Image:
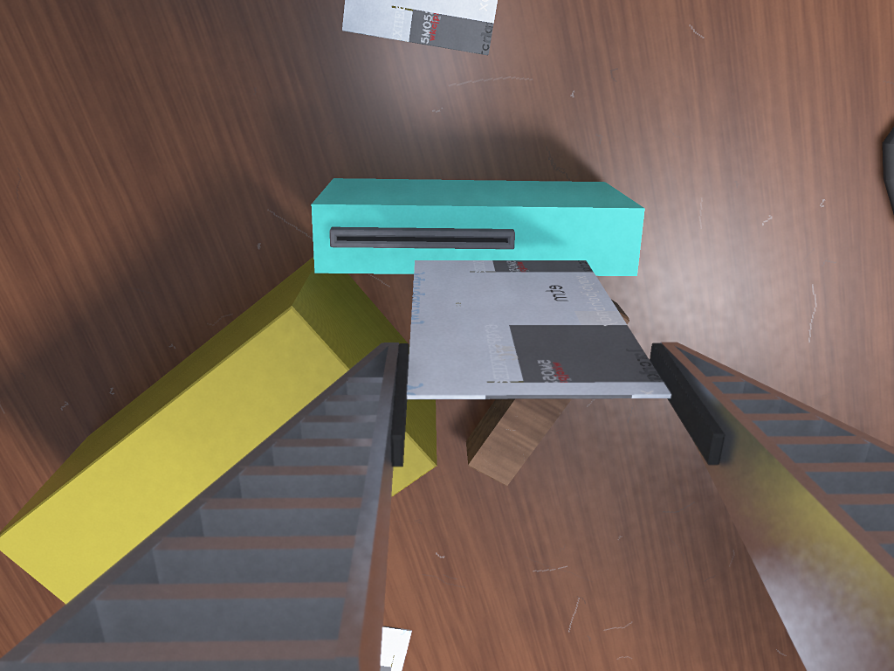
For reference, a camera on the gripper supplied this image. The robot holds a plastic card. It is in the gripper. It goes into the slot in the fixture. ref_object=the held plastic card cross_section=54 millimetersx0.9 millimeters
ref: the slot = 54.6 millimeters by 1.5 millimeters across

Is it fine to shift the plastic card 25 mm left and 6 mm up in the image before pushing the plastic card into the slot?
No. Swing the plastic card's back end 3.6° up in the image, pivoting on its tip. Then make that move, and guide it straight in.
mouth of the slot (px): (422, 239)
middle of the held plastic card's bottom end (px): (500, 261)
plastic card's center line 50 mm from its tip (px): (519, 325)
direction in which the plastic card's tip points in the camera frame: [-0.02, -0.40, 0.92]
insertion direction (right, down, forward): [-0.02, -0.34, 0.94]

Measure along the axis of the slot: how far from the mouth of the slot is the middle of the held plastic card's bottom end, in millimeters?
Hard to tell from nearly end-on: about 0 to 11 mm. A look from the side would settle it.
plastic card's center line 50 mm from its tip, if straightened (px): (519, 314)
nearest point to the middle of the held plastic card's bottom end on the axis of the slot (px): (422, 243)
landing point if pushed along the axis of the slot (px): (499, 257)
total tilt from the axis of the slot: 3.6°
